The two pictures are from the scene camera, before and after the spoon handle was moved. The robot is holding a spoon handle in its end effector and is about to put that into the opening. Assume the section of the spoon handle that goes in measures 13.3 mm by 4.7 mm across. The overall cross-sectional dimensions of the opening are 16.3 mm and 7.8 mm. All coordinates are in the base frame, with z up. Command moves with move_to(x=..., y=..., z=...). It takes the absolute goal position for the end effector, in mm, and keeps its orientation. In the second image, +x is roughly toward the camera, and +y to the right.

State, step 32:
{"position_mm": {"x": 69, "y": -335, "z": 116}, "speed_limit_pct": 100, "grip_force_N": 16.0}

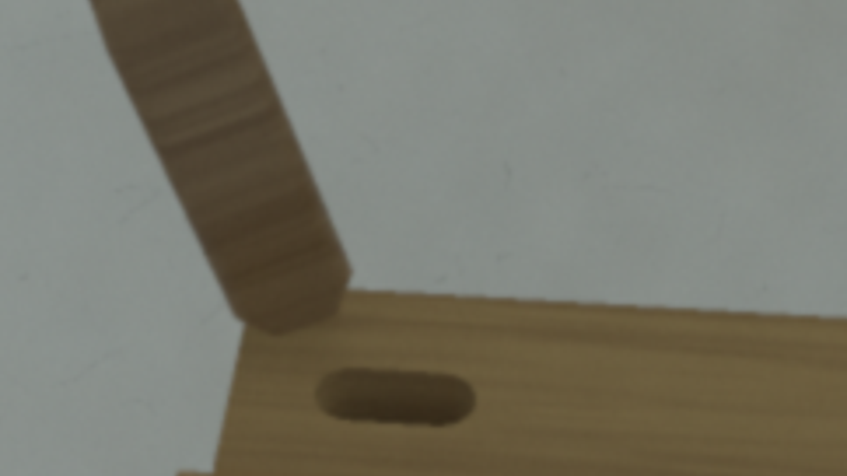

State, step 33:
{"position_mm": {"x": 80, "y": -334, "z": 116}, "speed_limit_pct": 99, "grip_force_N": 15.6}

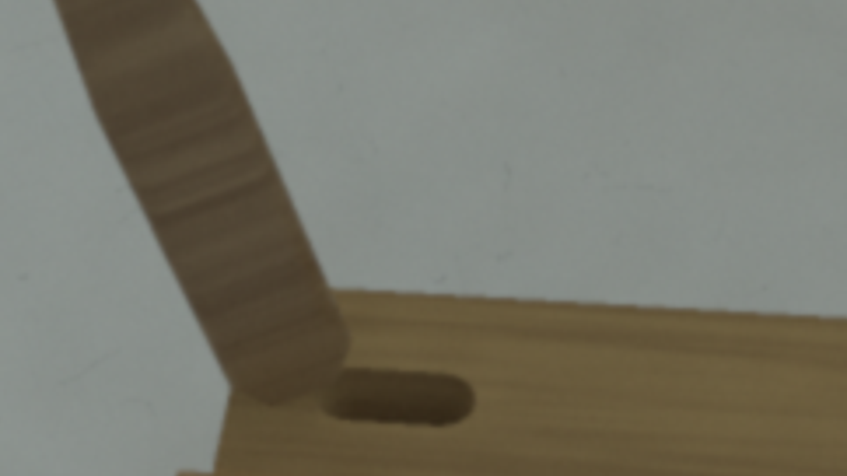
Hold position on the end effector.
move_to(x=80, y=-334, z=116)
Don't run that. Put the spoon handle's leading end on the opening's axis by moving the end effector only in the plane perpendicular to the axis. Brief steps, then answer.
Now at {"x": 80, "y": -334, "z": 116}
Move by {"x": -1, "y": 9, "z": 0}
x: 80 - 1 = 79
y: -334 + 9 = -325
z: 116 + 0 = 116
=> move_to(x=79, y=-325, z=116)
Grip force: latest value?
15.6 N
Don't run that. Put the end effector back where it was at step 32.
move_to(x=69, y=-335, z=116)
